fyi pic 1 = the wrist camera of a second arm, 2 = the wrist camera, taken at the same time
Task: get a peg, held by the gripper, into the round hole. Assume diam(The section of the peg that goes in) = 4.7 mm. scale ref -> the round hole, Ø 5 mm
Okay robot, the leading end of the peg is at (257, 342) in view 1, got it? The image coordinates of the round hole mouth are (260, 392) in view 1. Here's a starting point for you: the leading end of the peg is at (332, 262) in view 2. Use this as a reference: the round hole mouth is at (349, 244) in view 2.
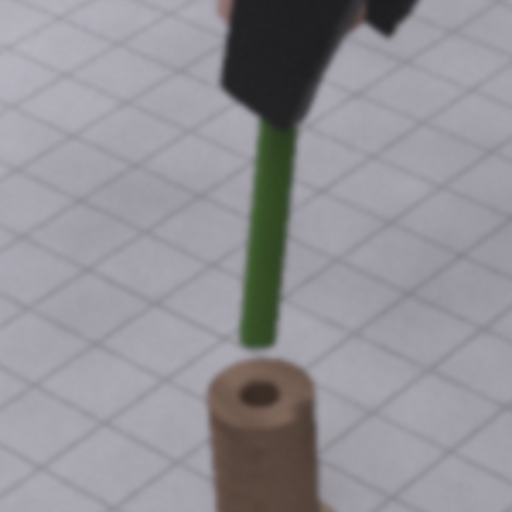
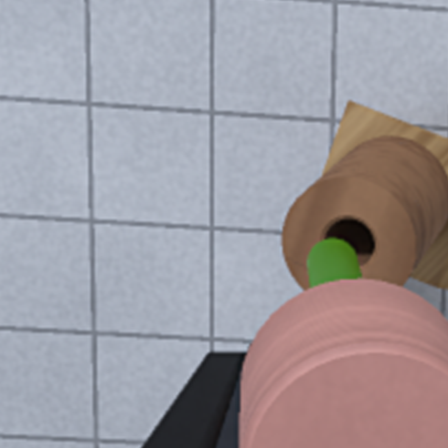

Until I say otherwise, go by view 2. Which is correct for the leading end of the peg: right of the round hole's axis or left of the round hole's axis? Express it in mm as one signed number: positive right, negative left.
0

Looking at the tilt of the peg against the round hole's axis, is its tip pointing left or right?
left

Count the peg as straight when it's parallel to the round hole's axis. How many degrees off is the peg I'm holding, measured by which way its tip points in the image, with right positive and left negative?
-13.6°

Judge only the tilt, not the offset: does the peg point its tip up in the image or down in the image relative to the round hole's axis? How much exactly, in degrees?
up, 0.3°
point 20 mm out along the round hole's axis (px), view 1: (252, 261)
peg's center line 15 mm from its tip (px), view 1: (268, 228)
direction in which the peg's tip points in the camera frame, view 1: [-0.03, 0.81, 0.58]
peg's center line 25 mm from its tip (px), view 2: (346, 331)
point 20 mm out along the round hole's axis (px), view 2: (305, 293)
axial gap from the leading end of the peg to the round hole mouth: 8 mm
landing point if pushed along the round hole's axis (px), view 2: (348, 244)
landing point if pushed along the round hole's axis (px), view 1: (260, 392)
